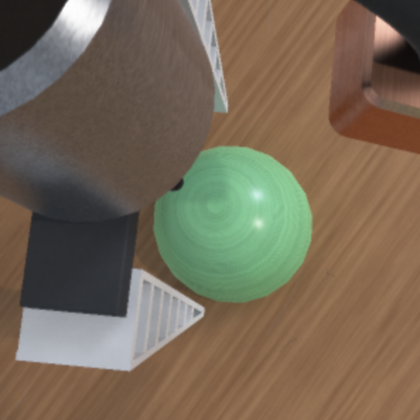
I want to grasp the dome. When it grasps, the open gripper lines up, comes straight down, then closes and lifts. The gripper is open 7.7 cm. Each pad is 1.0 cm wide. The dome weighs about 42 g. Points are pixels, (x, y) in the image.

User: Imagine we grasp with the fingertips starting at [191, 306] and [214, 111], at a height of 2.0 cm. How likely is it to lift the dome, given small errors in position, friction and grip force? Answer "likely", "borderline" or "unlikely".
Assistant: unlikely
